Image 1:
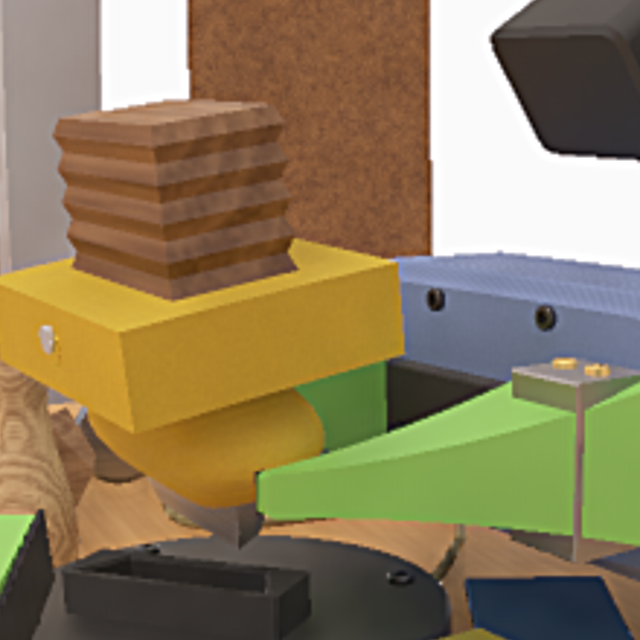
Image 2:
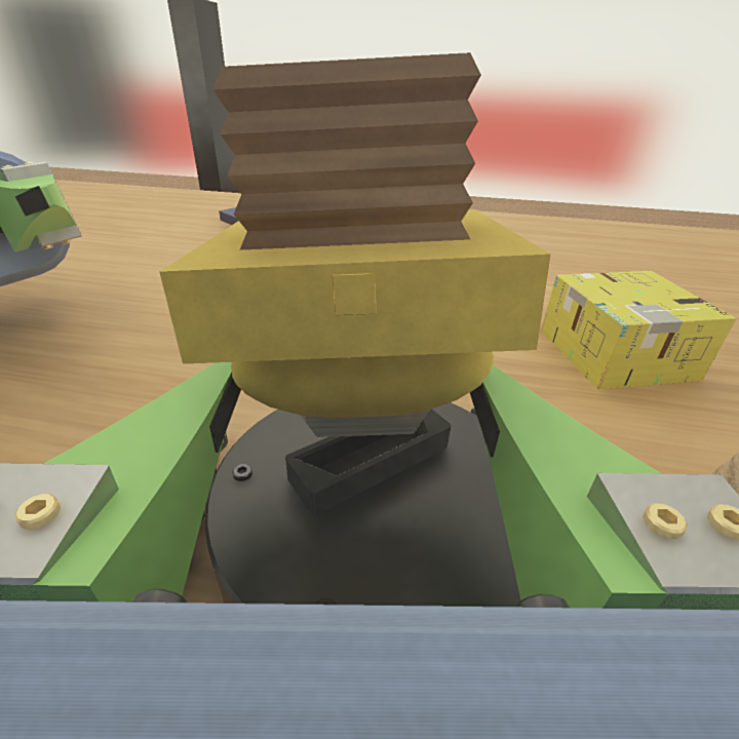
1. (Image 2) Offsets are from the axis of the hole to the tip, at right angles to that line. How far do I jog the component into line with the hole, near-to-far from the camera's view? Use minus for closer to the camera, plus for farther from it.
+5.6 mm
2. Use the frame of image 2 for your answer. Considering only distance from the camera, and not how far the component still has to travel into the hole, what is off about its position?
It is too close to the camera
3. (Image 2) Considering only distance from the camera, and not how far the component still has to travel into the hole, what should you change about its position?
Move it farther from the camera
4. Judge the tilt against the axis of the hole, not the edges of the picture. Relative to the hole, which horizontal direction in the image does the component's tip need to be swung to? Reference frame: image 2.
Left
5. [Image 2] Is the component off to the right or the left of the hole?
It's off to the left.
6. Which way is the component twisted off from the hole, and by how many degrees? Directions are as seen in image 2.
Clockwise, 34°
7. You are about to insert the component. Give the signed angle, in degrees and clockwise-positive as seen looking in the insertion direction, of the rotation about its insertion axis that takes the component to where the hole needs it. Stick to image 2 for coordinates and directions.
-34°
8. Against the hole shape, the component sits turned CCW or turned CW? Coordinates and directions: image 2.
CW
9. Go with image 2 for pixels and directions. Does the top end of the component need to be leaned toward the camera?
Yes
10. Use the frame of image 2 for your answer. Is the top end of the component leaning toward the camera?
No
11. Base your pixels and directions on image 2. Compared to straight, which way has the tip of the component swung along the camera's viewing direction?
Toward the camera
